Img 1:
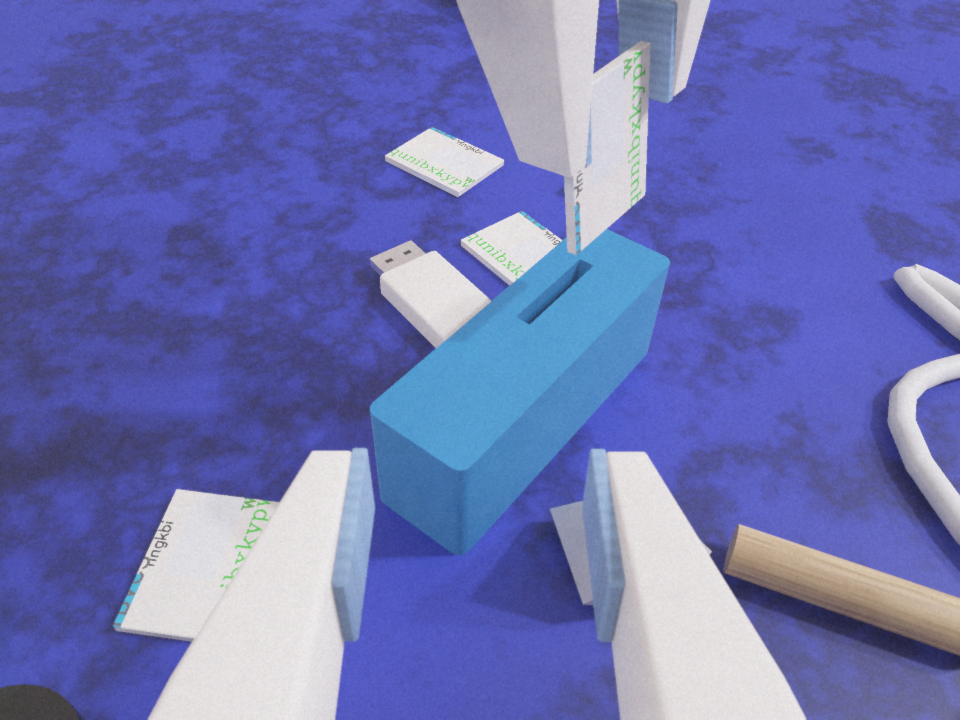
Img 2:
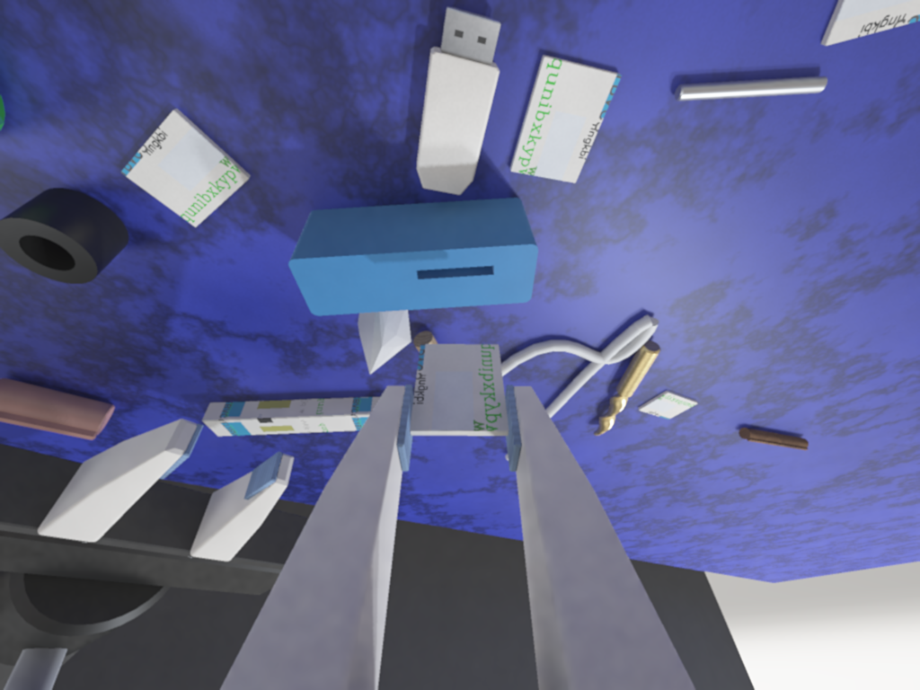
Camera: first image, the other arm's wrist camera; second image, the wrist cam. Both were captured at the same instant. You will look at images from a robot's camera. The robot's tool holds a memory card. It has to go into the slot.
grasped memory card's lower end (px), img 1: x=607, y=223
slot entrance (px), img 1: x=556, y=290
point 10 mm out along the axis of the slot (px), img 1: x=560, y=255
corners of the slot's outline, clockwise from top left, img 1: x=515, y=316, x=580, y=259, x=593, y=265, x=529, y=324
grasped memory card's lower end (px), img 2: x=459, y=346
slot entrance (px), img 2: x=455, y=272
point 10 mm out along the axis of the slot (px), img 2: x=457, y=292
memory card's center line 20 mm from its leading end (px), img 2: x=459, y=395
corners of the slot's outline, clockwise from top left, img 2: x=416, y=270, x=494, y=265, x=493, y=274, x=417, y=279
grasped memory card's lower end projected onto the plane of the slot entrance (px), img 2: x=455, y=295
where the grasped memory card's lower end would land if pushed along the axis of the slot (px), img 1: x=592, y=310

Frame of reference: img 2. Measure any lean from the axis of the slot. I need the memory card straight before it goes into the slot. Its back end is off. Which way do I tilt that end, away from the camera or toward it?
Away from the camera.

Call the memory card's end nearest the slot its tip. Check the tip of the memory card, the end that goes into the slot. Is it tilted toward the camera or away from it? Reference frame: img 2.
Away from it

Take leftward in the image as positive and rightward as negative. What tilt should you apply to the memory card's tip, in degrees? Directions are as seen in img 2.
2.8°

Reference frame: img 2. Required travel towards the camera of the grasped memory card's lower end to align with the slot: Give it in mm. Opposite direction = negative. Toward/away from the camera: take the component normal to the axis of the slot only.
10

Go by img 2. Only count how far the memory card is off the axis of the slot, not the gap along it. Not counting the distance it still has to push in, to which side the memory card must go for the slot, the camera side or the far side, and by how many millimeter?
To the camera side, 10 mm.

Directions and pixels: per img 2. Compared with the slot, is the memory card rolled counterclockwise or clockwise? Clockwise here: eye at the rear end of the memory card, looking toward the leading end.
clockwise

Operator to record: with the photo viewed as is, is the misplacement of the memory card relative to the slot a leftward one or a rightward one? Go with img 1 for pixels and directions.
Rightward

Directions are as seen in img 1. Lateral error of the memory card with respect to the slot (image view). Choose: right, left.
Right
